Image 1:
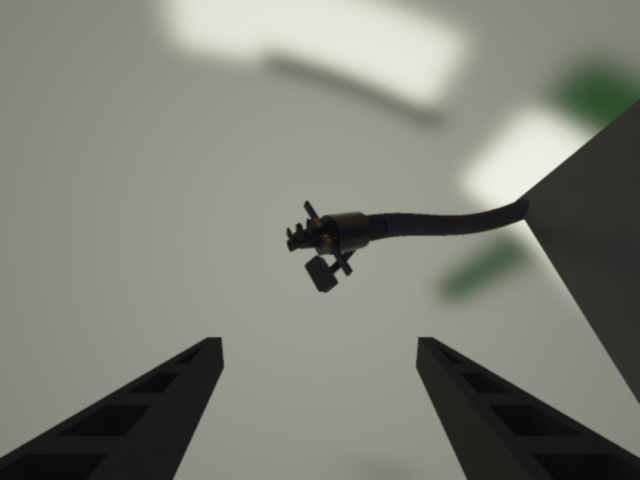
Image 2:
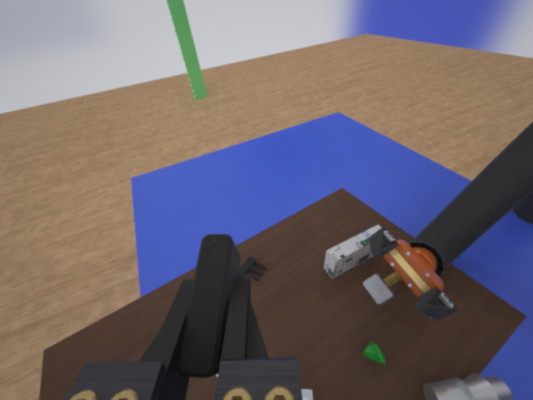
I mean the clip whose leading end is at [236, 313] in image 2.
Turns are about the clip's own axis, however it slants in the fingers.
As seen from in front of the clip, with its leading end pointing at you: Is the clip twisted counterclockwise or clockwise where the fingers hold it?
counterclockwise
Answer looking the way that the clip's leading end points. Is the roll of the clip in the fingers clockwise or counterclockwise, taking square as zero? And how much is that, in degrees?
clockwise, 3 degrees
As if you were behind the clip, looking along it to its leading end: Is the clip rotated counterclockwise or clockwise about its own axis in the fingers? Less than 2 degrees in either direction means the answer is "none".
clockwise
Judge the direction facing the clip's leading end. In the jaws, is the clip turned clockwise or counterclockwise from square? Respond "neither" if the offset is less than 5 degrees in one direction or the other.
neither
